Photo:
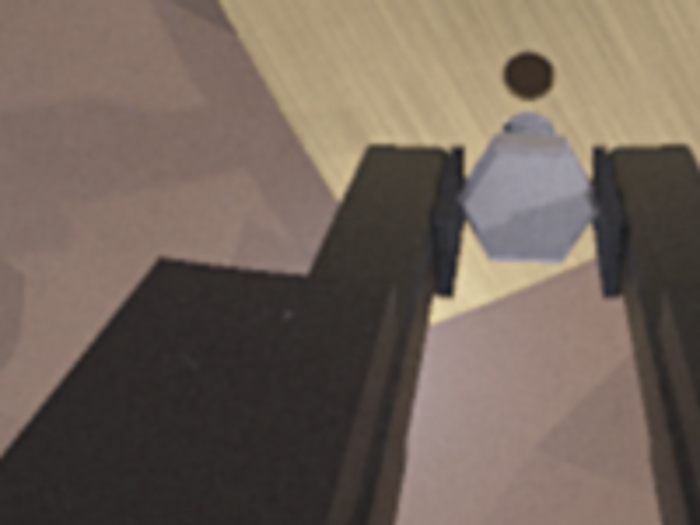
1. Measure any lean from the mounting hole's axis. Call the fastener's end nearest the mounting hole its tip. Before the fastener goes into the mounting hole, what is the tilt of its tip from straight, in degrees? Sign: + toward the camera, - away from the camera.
-9°
